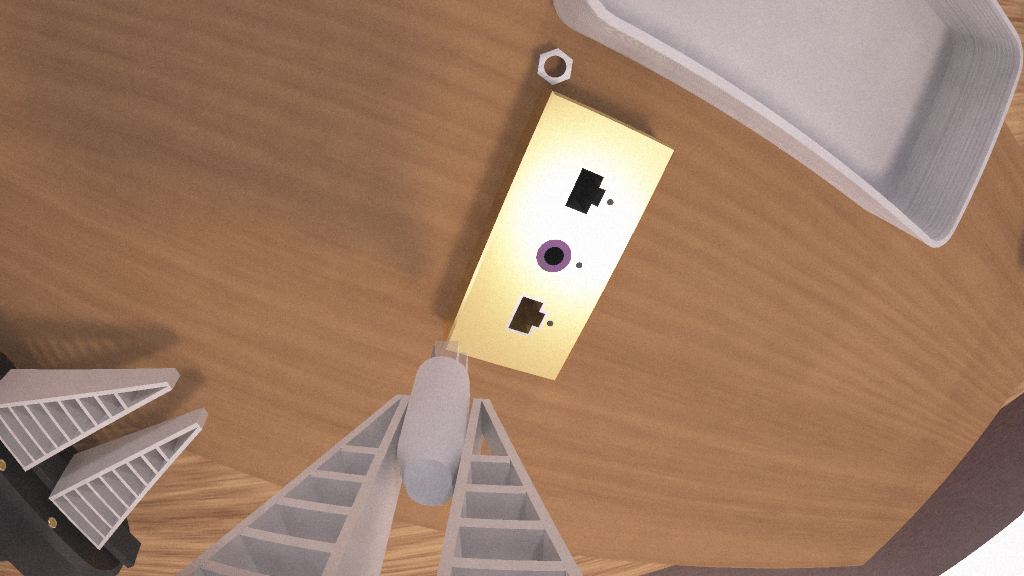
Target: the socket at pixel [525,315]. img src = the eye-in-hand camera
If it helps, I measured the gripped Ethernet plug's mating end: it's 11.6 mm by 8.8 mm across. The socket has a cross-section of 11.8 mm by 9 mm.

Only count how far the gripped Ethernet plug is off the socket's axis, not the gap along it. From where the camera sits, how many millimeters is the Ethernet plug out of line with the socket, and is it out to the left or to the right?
24.0 mm, to the left

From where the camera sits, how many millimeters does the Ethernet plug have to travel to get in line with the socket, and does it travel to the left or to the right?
24.0 mm, to the right

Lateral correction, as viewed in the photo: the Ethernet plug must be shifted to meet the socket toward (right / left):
Right

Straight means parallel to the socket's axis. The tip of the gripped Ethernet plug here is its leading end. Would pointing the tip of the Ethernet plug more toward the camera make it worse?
No

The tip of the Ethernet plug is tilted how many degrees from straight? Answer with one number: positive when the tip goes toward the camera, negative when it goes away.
-9°

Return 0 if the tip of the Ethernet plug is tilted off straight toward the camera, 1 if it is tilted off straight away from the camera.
1

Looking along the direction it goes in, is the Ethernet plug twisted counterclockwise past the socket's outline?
Yes.

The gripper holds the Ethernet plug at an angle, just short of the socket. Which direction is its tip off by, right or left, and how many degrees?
Right, 2 degrees

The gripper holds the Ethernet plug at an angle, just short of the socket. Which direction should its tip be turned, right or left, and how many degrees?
Left, 2 degrees
